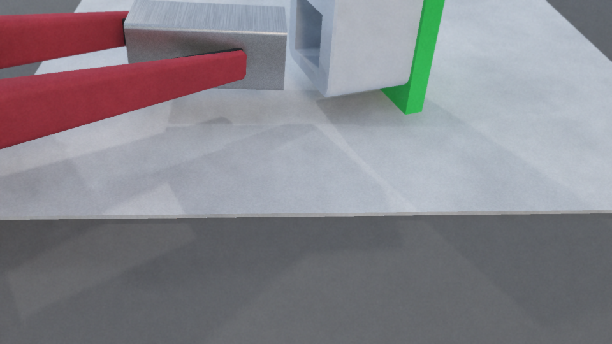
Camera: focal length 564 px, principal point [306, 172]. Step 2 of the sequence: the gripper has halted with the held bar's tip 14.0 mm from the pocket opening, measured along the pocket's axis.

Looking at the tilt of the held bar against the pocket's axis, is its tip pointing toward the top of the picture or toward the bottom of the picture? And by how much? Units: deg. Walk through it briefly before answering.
Tip at [283, 48]
50 mm back along its center line: [175, 43]
If it were straight, that would be at [177, 62]
The difference has a component of 18.6 px toward the top of the picture
At about 2.28 px/mm, that's 18.6 / 2.28 = 8.2 mm
Its back end leans asin(8.2 / 50) = 9° that way, so its tip points toward the bottom of the picture
Answer: 9° down
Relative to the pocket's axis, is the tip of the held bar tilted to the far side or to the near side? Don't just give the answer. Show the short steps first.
If it were straight, the held bar would be seen about 71° from end-on
It's seen about 87° from end-on
Its back end leans 87 - 71 = 16° to the far side, so its tip points to the near side
Answer: Near side
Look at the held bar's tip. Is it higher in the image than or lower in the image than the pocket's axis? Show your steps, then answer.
Tip at [283, 48], pocket at [307, 33]
Gap along the axis ≈ 14.0 mm
Pushed straight in, it lands at [311, 44]
Its miss has a component of 11.7 px toward the bottom of the picture
Scale that way ≈ 2.14 px/mm
Offset = 11.7 / 2.14 = 5.5 mm
Answer: Lower
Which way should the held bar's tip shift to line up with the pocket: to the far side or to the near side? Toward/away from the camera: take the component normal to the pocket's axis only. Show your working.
Tip at [283, 48], pocket at [307, 33]
Gap along the axis ≈ 14.0 mm
Pushed straight in, it lands at [311, 44]
Its miss has a component of 2.4 px to the near side
Scale that way ≈ 0.77 px/mm
Offset = 2.4 / 0.77 = 3.1 mm
Answer: Far side
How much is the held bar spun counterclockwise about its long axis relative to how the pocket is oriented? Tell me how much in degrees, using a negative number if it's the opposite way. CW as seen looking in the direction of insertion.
0
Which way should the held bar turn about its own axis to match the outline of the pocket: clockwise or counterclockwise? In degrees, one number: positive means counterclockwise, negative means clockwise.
0
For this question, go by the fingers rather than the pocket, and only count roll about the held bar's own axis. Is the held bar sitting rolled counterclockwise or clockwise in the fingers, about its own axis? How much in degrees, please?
3° clockwise
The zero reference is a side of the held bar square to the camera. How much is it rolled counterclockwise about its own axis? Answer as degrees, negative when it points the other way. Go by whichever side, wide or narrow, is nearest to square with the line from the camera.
-25
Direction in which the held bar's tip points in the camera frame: [0.99, 0.02, 0.10]
